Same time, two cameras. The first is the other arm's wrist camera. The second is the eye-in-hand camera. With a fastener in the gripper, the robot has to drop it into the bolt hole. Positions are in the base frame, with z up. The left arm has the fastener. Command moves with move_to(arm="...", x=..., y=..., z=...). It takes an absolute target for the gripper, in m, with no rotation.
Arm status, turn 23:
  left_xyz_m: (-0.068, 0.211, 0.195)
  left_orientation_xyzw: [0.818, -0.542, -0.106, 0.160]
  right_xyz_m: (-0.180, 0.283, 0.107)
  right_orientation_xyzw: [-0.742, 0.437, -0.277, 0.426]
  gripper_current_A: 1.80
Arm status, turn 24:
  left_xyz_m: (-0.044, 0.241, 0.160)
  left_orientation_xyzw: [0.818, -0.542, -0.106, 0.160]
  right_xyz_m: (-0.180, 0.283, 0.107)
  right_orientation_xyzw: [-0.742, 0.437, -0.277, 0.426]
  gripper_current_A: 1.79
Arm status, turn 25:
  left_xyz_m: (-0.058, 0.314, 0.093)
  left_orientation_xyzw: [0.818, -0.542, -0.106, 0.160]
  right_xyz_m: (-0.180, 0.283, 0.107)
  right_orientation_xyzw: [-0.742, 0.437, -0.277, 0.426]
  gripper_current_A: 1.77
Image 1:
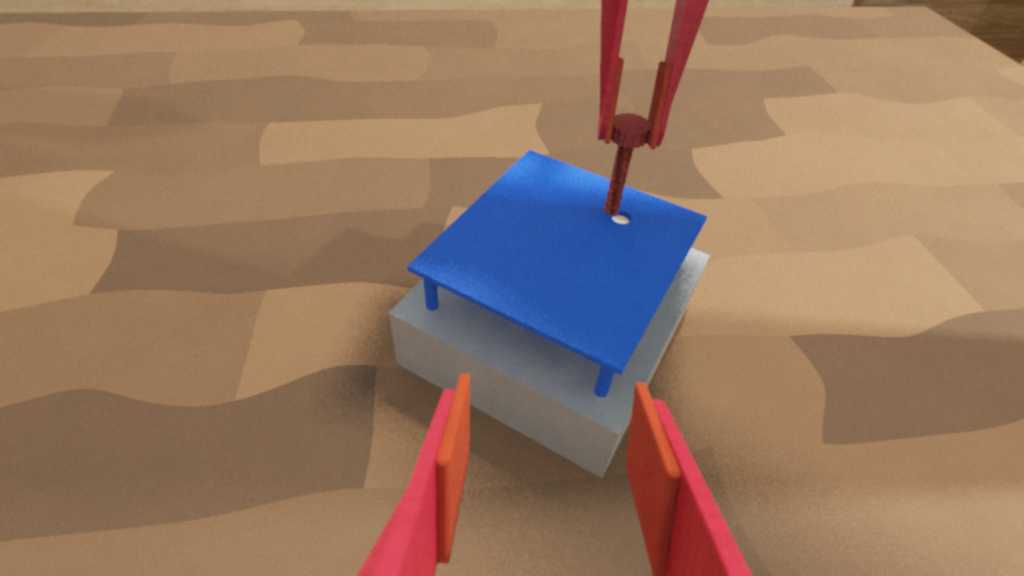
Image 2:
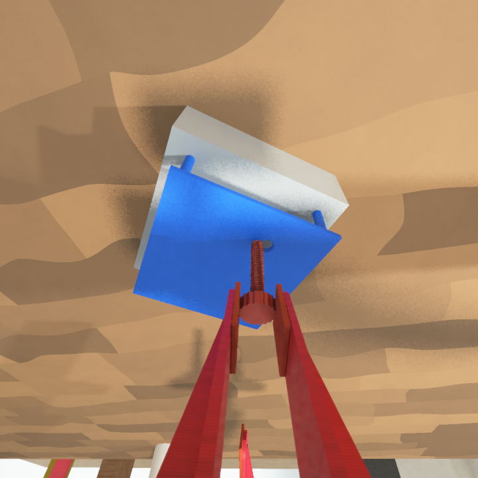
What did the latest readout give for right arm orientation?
[-0.742, 0.437, -0.277, 0.426]

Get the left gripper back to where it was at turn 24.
move_to(arm="left", x=-0.044, y=0.241, z=0.160)

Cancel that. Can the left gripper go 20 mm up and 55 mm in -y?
move_to(arm="left", x=-0.058, y=0.259, z=0.113)
